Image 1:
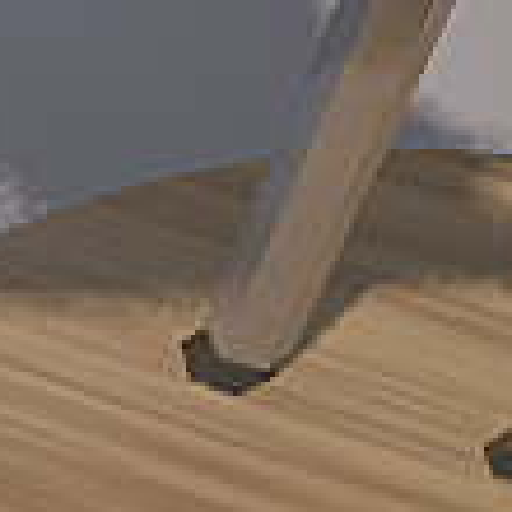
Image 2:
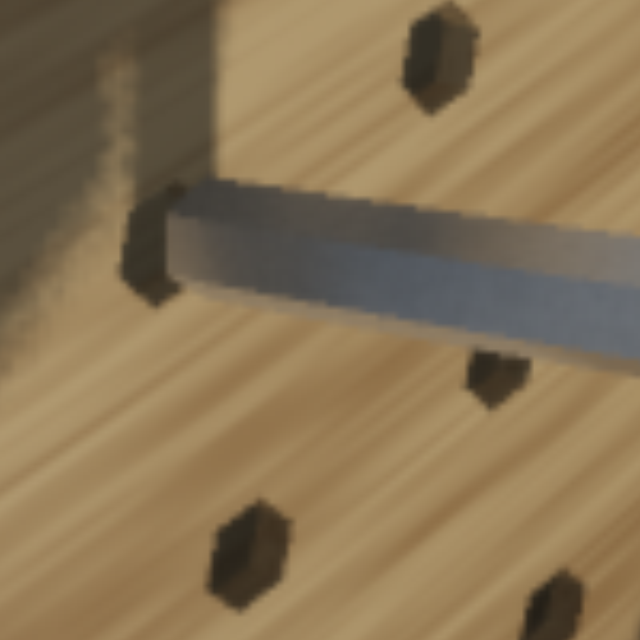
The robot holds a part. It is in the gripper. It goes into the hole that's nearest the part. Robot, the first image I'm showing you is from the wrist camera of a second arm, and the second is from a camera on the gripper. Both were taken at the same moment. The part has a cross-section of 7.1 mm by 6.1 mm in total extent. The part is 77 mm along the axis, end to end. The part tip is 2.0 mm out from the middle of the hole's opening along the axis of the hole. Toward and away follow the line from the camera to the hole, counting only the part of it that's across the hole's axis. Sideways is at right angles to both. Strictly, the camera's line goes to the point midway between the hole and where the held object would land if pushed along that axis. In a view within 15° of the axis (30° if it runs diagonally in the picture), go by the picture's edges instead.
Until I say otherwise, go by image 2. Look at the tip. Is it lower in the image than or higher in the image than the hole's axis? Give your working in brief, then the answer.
Tip at [199, 236], hole at [166, 244]
Gap along the axis ≈ 2.0 mm
Pushed straight in, it lands at [176, 228]
Its miss has a component of 18.6 px up in the image
Scale that way ≈ 17.39 px/mm
Offset = 18.6 / 17.39 = 1.1 mm
So: Higher

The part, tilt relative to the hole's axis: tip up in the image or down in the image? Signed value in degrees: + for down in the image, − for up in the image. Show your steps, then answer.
Tip at [199, 236]
20 mm back along its center line: [477, 282]
If it were straight, that would be at [464, 323]
The difference has a component of 43.2 px up in the image
At about 19.42 px/mm, that's 43.2 / 19.42 = 2.2 mm
Its back end leans asin(2.2 / 20) = 6° that way, so its tip points down in the image
So: 6
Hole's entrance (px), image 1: [226, 358]
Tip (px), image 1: [246, 340]
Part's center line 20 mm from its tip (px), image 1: [334, 140]
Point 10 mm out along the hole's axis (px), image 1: [254, 268]
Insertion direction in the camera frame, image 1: [-0.05, 0.57, 0.82]
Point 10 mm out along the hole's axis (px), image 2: [289, 287]
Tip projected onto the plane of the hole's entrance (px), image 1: [240, 358]

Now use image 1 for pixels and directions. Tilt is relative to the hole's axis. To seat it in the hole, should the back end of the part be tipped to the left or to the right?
left

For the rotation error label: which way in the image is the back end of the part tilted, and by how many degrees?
Right, 5°

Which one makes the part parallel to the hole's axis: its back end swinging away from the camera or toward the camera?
Toward

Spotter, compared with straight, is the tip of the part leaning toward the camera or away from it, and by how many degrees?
Toward the camera, 4°
